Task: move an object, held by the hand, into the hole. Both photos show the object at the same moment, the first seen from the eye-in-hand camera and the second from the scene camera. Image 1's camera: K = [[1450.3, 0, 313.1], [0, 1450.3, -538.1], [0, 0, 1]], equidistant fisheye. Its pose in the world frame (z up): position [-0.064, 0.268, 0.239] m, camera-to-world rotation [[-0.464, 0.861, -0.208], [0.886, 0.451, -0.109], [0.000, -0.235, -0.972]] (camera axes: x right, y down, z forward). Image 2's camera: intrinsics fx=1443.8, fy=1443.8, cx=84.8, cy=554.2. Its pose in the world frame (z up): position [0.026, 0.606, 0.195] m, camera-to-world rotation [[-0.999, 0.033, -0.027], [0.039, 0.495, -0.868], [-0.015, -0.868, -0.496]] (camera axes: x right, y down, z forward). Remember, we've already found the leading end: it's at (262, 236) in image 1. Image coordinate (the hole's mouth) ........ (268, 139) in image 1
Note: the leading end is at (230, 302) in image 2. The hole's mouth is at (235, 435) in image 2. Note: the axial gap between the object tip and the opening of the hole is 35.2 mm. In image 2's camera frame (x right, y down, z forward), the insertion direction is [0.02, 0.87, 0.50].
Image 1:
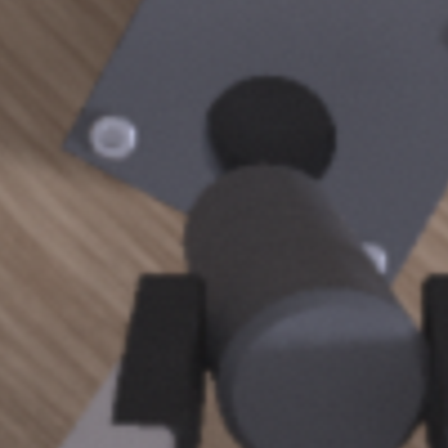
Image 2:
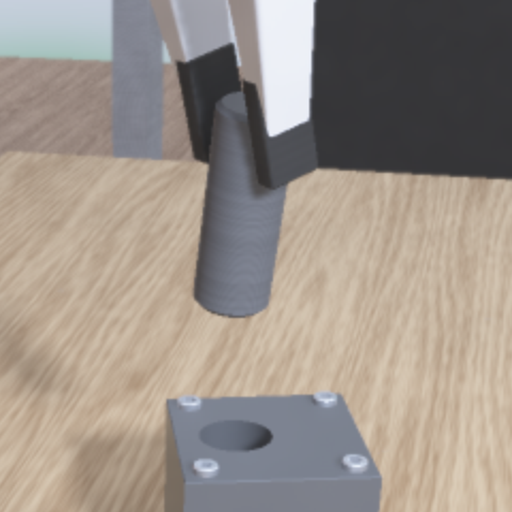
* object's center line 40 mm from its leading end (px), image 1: (316, 362)
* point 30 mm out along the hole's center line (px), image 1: (260, 196)
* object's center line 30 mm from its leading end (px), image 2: (247, 179)
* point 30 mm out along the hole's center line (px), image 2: (240, 320)
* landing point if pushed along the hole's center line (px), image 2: (225, 439)
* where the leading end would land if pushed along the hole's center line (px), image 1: (271, 163)
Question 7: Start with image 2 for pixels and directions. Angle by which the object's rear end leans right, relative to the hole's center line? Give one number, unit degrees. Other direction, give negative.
5
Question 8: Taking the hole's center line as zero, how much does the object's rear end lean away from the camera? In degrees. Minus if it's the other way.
-7
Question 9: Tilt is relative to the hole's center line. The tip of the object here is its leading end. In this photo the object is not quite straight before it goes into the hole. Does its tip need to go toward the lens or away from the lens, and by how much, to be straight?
Toward the lens, 7°
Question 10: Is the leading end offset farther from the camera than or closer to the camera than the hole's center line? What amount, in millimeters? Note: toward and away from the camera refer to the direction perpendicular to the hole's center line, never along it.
closer, 2.3 mm
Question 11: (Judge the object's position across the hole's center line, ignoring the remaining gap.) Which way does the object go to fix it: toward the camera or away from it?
Away from the camera, 2.3 mm.
